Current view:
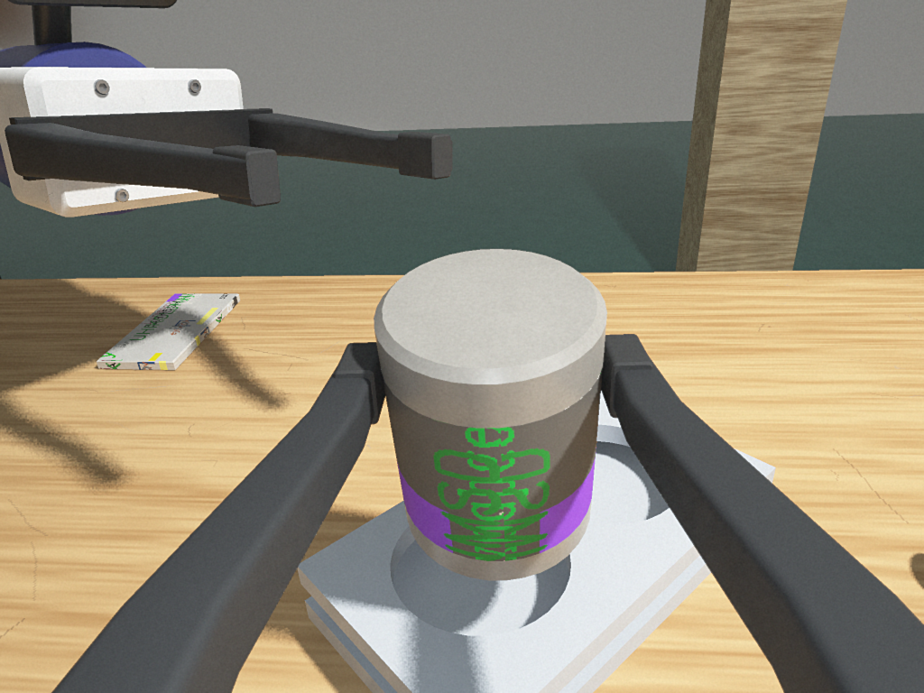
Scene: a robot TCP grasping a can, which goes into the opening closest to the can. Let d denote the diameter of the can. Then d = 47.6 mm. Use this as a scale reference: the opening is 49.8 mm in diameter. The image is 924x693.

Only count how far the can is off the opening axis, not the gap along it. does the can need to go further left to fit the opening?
yes
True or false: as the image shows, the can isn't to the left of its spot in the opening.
True
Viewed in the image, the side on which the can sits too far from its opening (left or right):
Right
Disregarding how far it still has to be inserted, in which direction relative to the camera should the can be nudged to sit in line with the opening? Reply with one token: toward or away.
away
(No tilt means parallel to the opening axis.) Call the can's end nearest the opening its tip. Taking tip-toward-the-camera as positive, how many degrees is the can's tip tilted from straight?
-8 degrees
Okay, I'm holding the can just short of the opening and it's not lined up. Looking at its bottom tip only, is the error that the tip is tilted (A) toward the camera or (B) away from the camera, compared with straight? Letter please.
B
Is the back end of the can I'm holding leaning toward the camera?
Yes.
